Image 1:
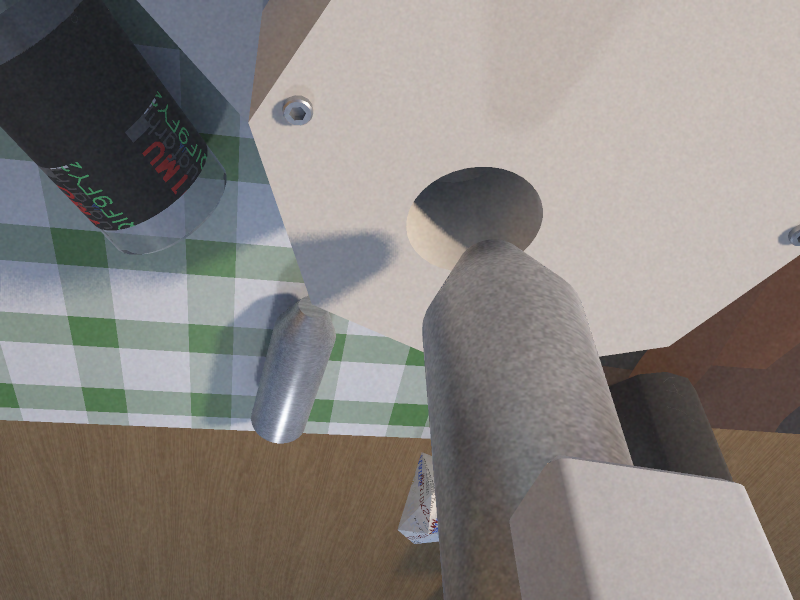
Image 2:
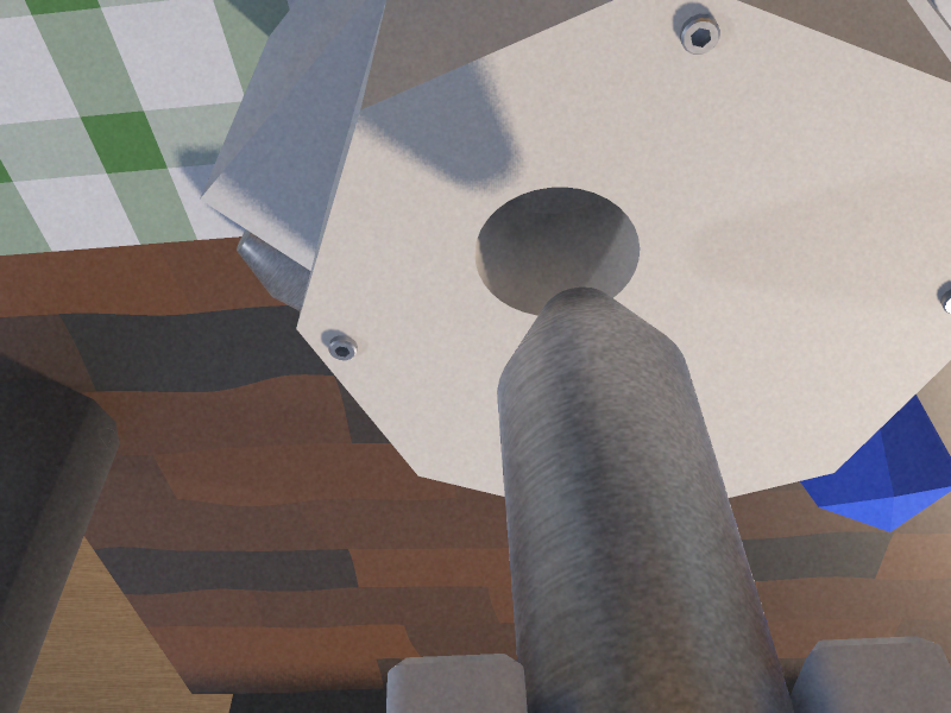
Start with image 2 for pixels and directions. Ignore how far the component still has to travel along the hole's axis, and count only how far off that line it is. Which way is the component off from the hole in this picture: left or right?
right
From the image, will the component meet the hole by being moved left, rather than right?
Yes
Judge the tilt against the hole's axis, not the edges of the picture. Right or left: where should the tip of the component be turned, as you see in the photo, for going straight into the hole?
right
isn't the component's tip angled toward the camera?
no
